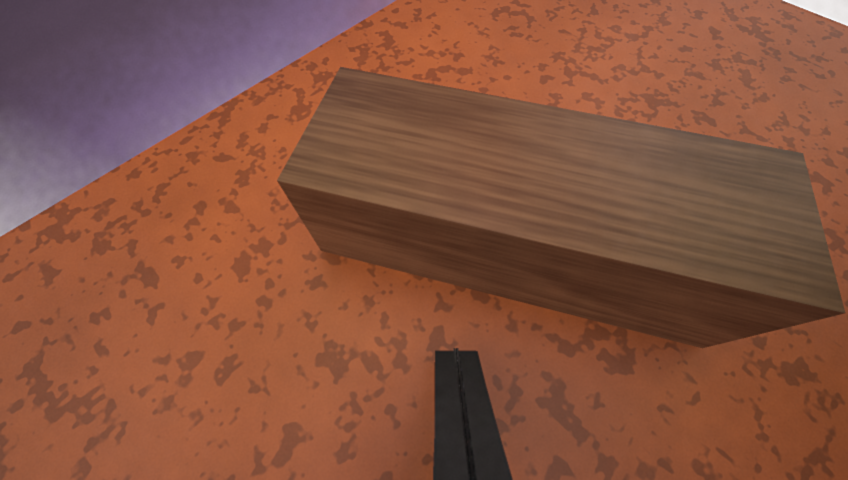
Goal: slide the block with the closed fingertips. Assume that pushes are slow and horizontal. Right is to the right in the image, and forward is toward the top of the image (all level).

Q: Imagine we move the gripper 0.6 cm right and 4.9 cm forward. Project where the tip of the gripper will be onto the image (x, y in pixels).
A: (464, 231)

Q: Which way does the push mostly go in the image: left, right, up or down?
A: up

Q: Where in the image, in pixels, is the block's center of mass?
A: (524, 209)

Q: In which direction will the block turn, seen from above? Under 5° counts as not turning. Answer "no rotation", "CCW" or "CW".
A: CW
